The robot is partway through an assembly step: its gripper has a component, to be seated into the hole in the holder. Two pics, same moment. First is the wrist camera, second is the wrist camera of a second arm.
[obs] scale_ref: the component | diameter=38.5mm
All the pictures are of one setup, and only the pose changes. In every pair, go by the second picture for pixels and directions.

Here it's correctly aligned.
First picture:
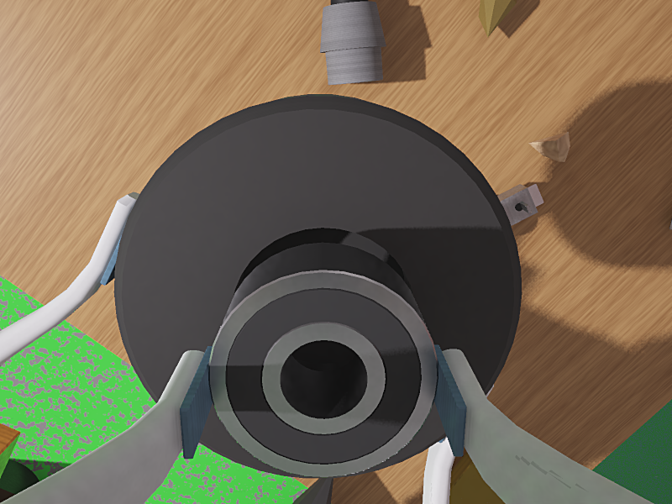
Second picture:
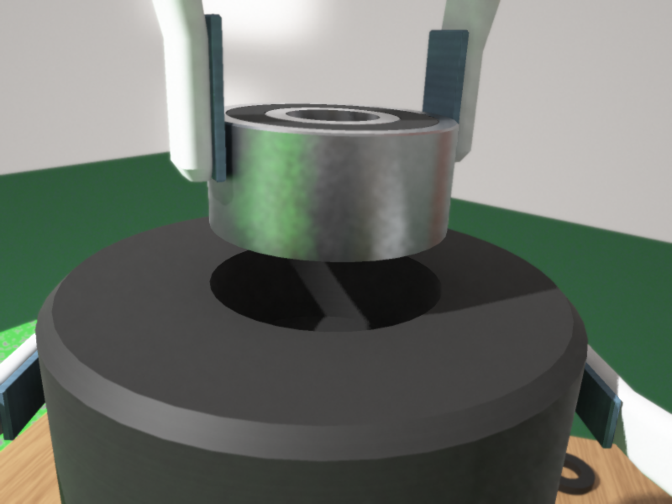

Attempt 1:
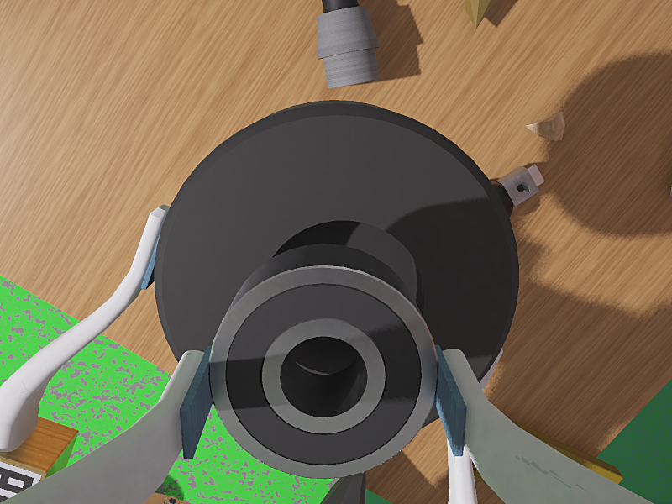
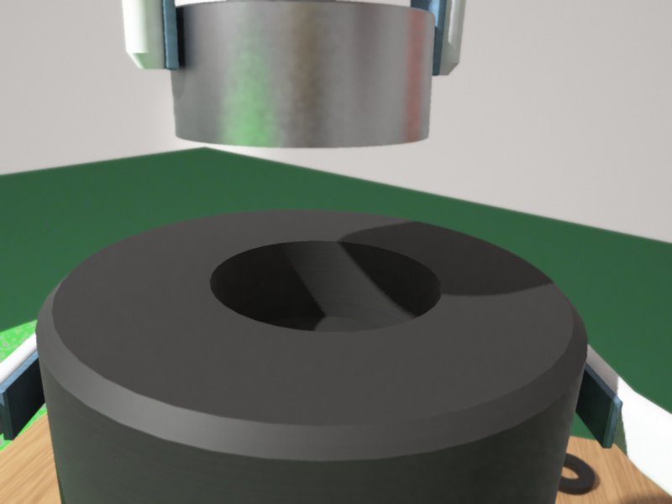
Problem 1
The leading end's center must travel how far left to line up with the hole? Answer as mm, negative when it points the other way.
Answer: -4.4
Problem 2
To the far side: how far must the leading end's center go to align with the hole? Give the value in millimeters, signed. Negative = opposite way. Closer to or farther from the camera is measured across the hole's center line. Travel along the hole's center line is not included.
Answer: +0.6
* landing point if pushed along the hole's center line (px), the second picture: (300, 278)
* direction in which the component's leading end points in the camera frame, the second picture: [-0.01, 0.96, 0.29]
